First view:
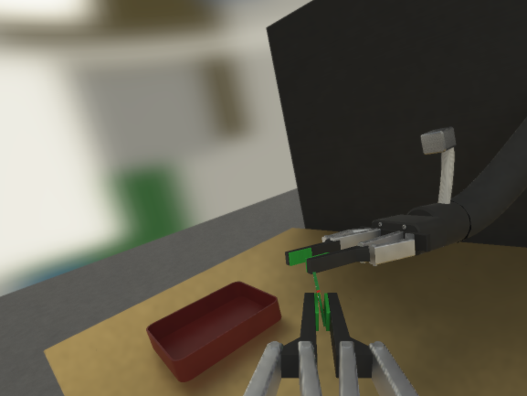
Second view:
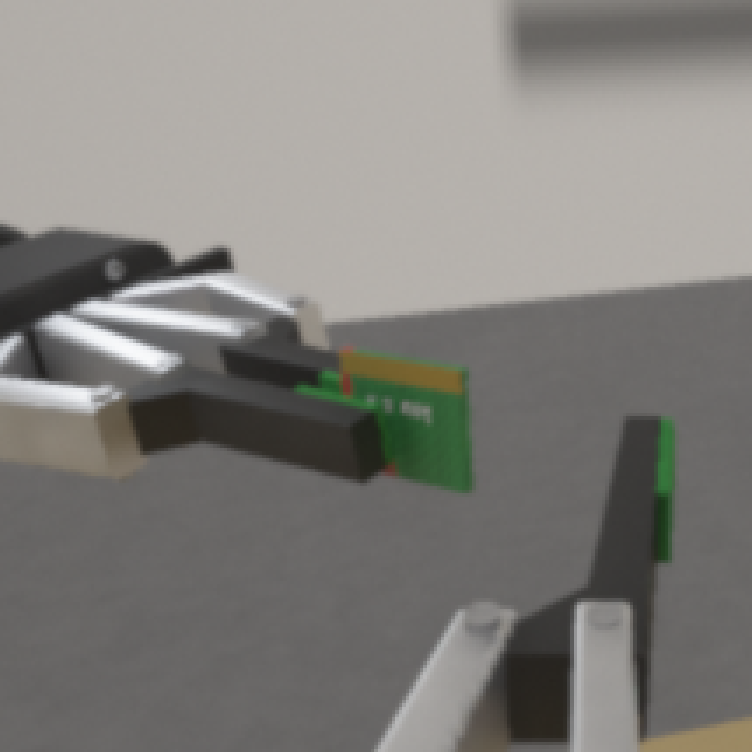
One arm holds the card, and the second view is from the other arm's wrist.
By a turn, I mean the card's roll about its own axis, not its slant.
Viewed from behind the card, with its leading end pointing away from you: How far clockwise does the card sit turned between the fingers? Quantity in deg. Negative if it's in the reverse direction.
-10.7

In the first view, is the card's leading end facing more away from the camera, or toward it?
Away

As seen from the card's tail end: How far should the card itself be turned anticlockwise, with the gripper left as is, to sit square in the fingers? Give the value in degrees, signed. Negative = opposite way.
-10.7

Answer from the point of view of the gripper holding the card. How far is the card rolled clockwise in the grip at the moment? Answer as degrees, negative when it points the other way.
-10.7
